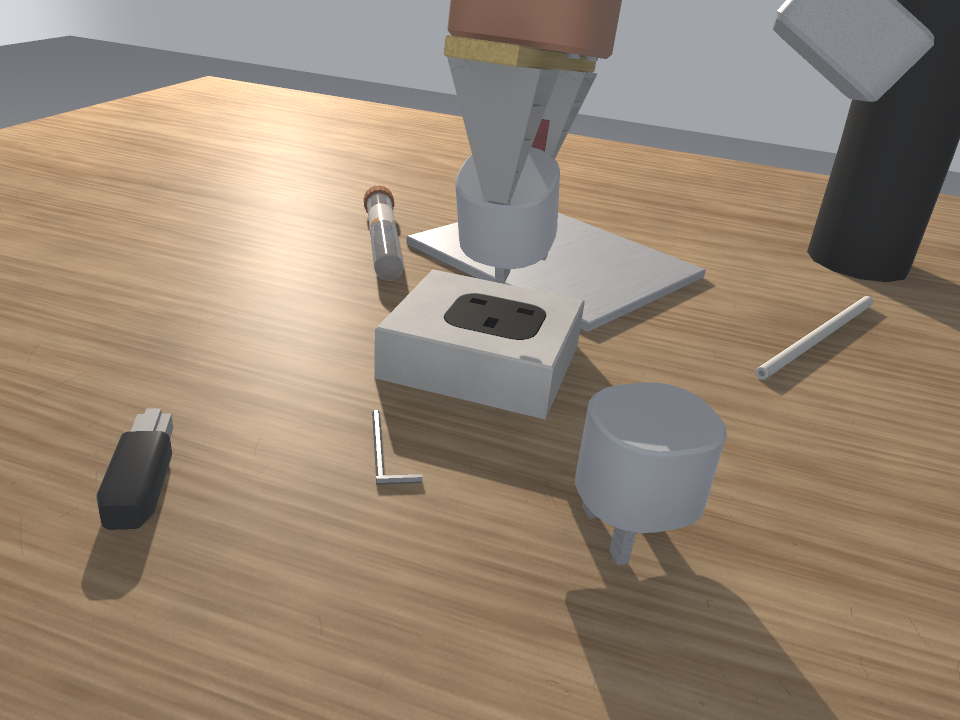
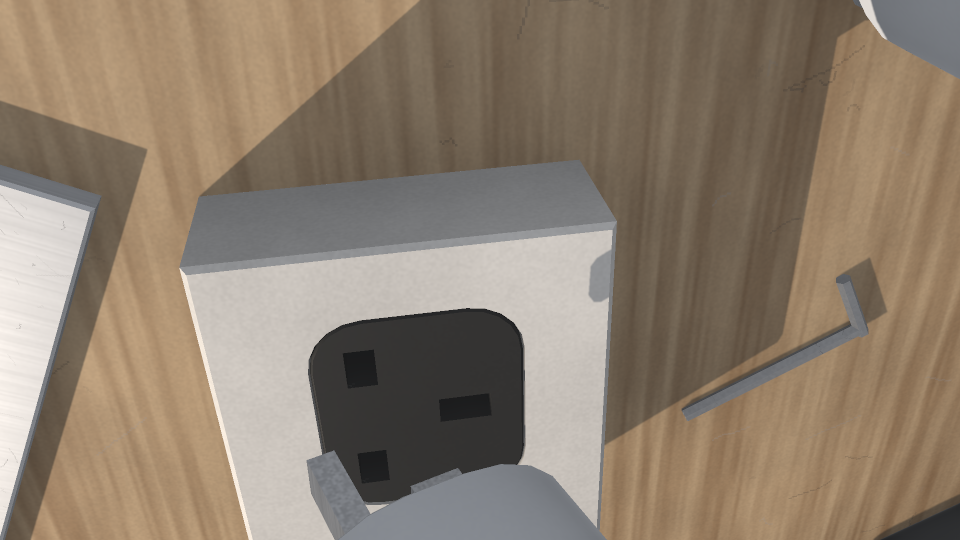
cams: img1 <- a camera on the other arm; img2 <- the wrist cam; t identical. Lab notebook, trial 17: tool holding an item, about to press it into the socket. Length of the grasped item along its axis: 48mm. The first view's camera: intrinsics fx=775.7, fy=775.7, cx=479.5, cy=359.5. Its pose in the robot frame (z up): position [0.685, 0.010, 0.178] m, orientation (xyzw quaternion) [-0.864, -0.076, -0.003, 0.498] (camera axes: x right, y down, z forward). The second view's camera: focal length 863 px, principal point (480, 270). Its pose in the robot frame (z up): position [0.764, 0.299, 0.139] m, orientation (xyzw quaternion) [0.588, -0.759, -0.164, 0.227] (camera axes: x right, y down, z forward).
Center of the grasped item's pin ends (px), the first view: (508, 266)
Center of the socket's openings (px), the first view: (495, 315)
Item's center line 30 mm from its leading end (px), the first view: (508, 210)
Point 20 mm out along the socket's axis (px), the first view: (500, 273)
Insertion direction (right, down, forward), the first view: [-0.08, 0.86, 0.50]
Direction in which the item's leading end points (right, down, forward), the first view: [0.03, 0.65, 0.75]
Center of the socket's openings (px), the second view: (422, 412)
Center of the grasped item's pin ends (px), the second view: (388, 501)
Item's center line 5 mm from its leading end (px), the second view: (402, 524)
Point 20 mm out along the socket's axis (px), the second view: (435, 498)
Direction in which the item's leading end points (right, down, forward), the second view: [-0.48, -0.46, 0.75]
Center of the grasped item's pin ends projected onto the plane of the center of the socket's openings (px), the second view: (380, 411)
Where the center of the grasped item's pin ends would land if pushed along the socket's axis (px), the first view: (503, 309)
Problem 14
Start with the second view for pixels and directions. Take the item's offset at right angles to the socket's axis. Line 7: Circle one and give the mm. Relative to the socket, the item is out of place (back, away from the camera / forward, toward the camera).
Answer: Forward, toward the camera, 2 mm
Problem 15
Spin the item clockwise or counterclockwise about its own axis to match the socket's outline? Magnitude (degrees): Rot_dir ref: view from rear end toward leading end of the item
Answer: Counterclockwise, 2.0°
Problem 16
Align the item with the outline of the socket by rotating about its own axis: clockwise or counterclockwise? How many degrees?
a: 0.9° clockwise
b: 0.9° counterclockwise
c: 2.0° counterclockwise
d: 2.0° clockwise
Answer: c
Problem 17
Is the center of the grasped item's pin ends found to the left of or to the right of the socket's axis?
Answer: Left
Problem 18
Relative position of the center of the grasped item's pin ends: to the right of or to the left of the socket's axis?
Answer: Left
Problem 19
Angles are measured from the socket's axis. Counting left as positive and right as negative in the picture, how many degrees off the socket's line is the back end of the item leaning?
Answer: -19.8°
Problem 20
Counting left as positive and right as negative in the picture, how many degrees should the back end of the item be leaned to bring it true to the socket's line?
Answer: 19.8°
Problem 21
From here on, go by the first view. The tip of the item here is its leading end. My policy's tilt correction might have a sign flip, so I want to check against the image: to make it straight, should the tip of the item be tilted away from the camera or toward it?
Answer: The tip should be tilted toward the camera.
